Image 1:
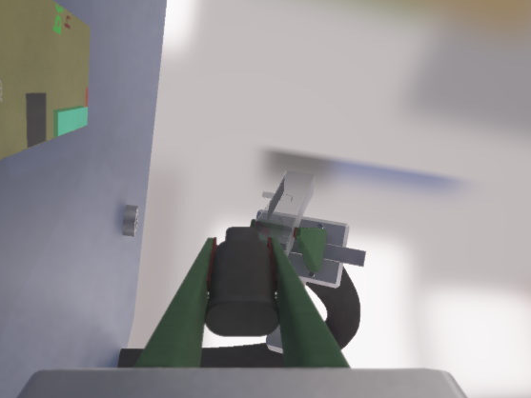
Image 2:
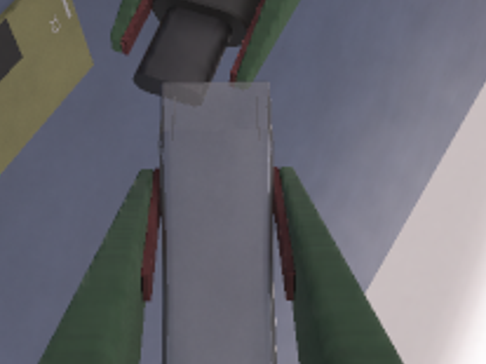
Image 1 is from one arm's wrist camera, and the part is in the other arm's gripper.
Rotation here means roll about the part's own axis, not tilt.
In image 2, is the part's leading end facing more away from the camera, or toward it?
away
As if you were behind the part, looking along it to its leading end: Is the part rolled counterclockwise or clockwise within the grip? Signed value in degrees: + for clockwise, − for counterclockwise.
0
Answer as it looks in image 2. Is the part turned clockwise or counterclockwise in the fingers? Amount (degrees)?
0°
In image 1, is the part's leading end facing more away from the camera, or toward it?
toward
